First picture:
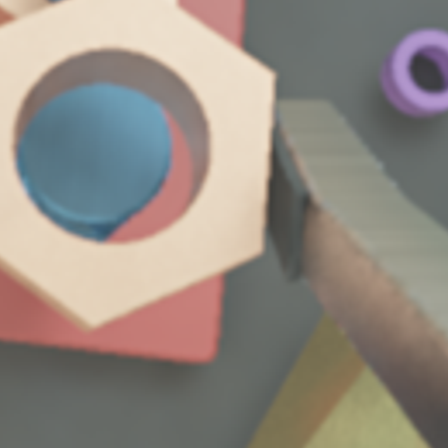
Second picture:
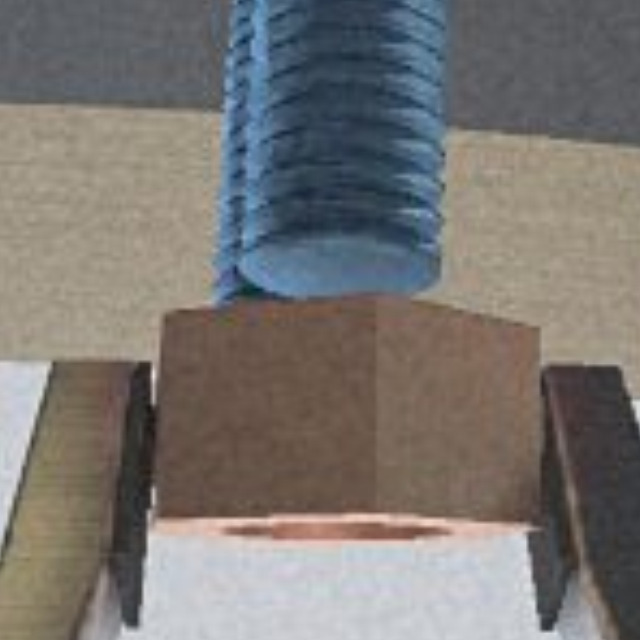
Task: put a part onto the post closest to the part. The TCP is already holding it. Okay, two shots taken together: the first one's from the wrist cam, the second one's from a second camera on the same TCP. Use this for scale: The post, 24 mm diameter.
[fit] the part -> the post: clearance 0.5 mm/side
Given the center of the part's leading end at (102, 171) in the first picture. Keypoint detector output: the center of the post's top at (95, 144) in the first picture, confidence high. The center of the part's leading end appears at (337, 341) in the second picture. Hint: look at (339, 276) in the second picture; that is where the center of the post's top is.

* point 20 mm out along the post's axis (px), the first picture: (109, 119)
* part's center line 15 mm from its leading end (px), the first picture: (109, 151)
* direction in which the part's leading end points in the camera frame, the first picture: [0.00, 0.25, 0.97]
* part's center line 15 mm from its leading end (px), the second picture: (337, 481)
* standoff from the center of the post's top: 8.9 mm
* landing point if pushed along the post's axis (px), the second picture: (341, 262)
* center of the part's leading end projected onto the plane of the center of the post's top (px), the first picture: (96, 179)

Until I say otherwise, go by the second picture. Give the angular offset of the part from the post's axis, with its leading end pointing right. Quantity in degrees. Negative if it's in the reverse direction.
-2

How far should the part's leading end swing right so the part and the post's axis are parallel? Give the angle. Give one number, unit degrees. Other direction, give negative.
2

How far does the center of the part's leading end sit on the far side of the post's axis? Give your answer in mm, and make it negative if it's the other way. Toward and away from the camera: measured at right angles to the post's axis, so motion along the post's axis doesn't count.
-5.3

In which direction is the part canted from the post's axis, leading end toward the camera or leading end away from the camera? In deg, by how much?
toward, 1°

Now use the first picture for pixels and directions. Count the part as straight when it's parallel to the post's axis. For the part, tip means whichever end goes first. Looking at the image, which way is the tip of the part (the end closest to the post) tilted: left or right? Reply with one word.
right
